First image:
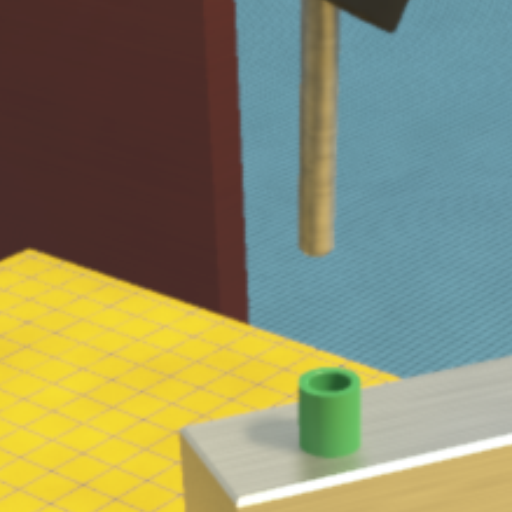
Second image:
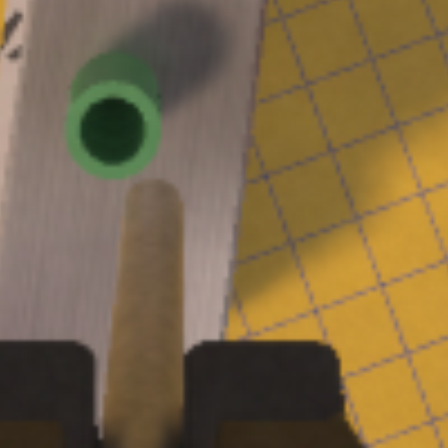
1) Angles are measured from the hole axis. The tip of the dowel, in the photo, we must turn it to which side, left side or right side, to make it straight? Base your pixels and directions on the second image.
left
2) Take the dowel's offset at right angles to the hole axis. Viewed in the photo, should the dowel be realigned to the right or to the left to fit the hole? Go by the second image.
Left
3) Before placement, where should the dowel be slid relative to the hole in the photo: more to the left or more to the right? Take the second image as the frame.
It should be slid more to the left.
